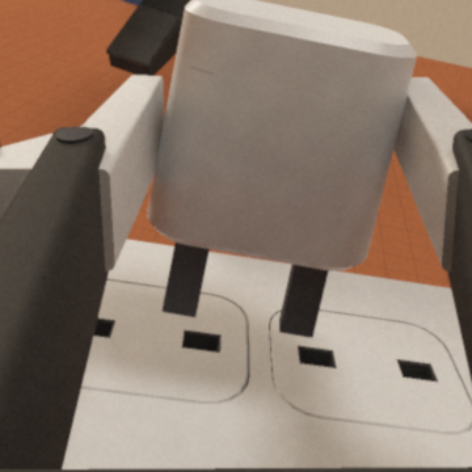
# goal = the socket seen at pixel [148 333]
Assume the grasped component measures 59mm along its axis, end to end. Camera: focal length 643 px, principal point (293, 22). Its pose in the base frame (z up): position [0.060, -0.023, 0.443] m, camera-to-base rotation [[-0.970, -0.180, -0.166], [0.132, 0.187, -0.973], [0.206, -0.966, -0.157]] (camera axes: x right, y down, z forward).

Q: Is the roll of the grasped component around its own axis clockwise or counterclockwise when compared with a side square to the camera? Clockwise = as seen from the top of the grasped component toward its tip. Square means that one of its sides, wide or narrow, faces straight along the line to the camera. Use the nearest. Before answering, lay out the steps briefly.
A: Across its tip, its midline runs from (163, 306) to (311, 333)
Square to the camera, that would run from (164, 303) to (311, 336)
So it's rolled about 4° counterclockwise
Answer: counterclockwise
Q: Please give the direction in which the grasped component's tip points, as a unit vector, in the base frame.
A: [0.00, 0.00, -1.00]
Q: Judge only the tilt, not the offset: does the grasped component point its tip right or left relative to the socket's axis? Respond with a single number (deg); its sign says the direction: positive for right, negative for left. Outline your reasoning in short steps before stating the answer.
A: Tip at (237, 320)
50 mm back along its center line: (292, 65)
If it were straight, that would be at (292, 65)
The difference has a component of 0.0 px left
At about 5.7 px/mm, that's 0.0 / 5.7 = 0.0 mm
Its top leans asin(0.0 / 50) = 0° that way
Answer: 0
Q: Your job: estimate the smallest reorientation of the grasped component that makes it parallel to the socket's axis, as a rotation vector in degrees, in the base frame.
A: [0, 0, 0]
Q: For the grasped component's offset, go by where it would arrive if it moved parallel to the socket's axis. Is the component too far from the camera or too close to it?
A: Too close to the camera, by 9.2 mm.
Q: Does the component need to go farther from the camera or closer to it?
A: Farther from the camera, by 9.2 mm.
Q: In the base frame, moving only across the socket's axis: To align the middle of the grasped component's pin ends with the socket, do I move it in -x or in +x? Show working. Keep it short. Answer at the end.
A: Move right ≈ -16.6 mm, along [-0.99, 0.11, 0.00]
Move away from the camera ≈ 9.2 mm, along [-0.11, -0.99, 0.00]
x: -16.6 × -0.99 + 9.2 × -0.11 = 15.4 mm
Answer: +x
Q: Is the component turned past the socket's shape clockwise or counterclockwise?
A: clockwise
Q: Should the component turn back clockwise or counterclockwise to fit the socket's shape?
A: counterclockwise
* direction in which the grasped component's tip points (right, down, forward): [-0.21, 0.97, 0.16]
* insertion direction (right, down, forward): [-0.21, 0.97, 0.16]
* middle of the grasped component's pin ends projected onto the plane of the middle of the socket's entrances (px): (225, 379)
